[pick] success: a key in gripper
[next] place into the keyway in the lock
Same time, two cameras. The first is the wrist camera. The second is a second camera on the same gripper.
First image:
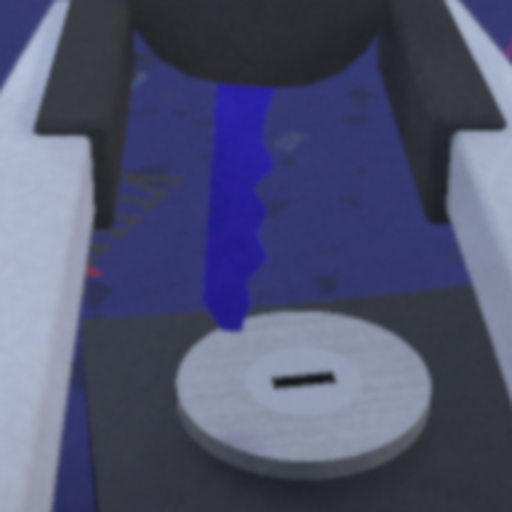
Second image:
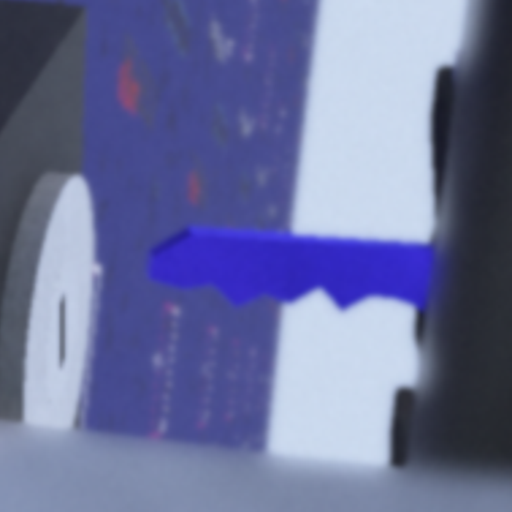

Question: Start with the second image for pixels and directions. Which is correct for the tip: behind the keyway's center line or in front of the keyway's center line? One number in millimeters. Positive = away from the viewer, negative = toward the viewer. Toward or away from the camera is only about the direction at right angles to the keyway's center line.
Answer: -4.1

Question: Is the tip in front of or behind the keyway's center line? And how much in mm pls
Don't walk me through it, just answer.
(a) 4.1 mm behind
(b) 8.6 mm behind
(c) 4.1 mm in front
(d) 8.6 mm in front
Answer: c

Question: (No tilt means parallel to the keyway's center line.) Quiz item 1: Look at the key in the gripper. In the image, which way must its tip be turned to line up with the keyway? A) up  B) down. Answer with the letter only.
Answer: A

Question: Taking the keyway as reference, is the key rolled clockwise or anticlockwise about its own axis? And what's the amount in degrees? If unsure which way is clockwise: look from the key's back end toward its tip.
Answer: 8° clockwise

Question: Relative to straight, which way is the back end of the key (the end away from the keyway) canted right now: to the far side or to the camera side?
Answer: Far side

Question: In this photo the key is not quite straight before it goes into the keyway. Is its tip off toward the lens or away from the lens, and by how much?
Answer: Toward the lens, 21°

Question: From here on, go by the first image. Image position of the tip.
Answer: (231, 330)

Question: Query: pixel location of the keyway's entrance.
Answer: (303, 380)

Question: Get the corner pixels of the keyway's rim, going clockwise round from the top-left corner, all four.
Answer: (270, 377), (332, 371), (337, 383), (274, 390)

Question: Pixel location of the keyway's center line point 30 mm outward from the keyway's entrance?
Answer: (311, 125)

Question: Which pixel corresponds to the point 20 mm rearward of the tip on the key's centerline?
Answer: (245, 135)

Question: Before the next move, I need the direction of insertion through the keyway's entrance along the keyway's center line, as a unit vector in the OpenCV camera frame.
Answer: [-0.01, 0.94, 0.33]

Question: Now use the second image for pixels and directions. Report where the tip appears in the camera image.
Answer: (149, 264)

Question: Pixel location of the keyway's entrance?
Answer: (61, 332)

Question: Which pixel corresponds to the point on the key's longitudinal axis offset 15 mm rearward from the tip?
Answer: (319, 274)

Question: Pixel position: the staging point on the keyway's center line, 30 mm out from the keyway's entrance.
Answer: (408, 372)

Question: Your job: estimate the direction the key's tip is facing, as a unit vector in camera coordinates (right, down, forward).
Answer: [-0.90, -0.06, -0.43]

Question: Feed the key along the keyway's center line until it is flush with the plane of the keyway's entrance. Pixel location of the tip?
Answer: (61, 253)

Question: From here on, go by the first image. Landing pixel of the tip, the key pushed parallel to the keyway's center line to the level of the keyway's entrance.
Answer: (231, 388)

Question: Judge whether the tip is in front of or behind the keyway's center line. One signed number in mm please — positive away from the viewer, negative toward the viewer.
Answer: -1.6

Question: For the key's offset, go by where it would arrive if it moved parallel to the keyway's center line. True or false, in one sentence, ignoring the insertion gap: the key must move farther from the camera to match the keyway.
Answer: True, it must move farther from the camera.
